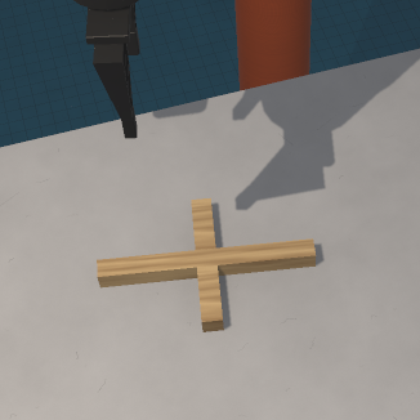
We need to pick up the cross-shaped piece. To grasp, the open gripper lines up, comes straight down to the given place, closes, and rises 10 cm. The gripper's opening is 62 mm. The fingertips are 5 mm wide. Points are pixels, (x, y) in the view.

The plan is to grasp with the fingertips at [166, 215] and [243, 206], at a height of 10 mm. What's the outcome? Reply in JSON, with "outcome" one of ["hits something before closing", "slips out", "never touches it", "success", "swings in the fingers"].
{"outcome": "success"}
